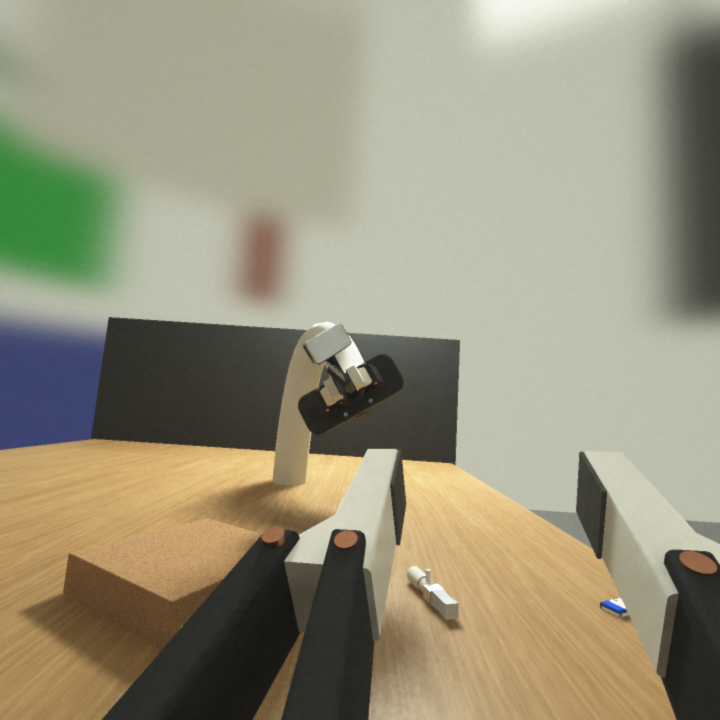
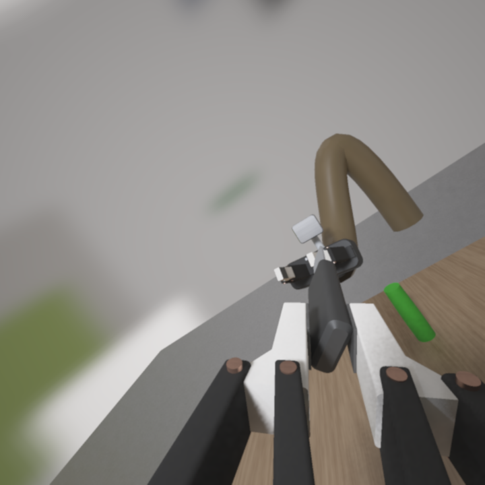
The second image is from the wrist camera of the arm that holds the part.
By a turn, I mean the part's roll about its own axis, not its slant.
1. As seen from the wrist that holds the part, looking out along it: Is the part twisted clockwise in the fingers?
yes

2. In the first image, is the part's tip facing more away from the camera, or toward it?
toward

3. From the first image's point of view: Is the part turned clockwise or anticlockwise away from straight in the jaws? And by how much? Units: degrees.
anticlockwise, 21°

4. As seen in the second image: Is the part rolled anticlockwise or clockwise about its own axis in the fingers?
clockwise

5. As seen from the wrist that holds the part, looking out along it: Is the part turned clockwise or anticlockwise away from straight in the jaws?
clockwise
